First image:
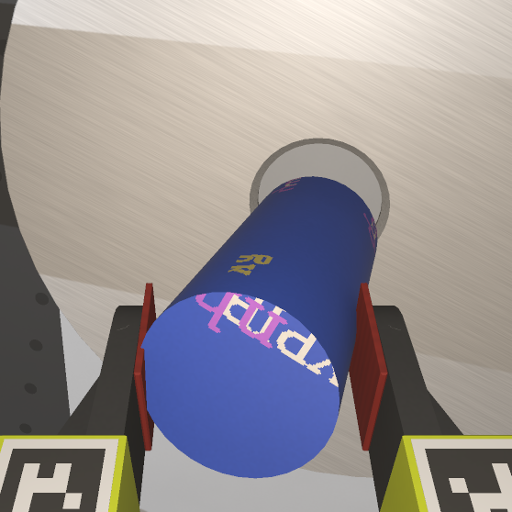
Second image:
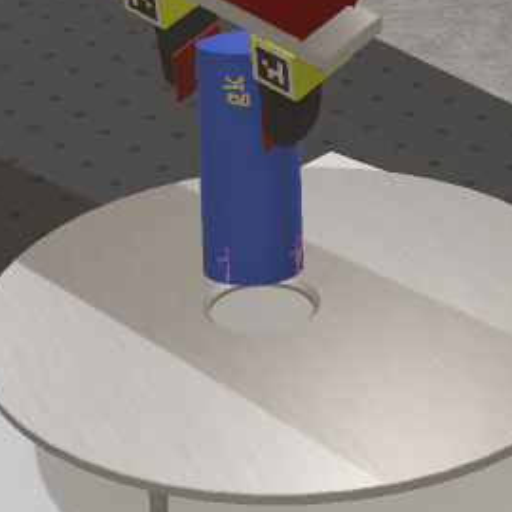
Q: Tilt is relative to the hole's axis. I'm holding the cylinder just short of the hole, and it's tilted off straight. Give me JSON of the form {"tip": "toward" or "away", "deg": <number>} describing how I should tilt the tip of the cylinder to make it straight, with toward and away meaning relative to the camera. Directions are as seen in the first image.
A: {"tip": "toward", "deg": 6}

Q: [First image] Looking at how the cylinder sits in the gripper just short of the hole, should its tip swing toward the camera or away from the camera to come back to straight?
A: Its tip should swing 6° toward the camera.

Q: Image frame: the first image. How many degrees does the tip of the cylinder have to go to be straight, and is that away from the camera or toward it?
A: 6°, toward the camera

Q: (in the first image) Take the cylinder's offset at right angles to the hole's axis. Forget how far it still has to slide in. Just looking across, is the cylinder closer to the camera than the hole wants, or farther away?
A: farther away

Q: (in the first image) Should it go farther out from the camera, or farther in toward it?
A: Farther in toward the camera, 3.1 mm.

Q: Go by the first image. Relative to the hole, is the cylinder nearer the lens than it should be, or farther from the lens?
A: Farther

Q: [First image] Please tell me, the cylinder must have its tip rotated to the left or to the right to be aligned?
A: To the left.

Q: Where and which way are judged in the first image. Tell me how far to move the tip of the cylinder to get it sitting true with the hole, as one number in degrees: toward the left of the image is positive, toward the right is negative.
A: 7°

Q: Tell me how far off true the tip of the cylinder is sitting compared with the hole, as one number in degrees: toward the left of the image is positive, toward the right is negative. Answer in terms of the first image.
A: -7°
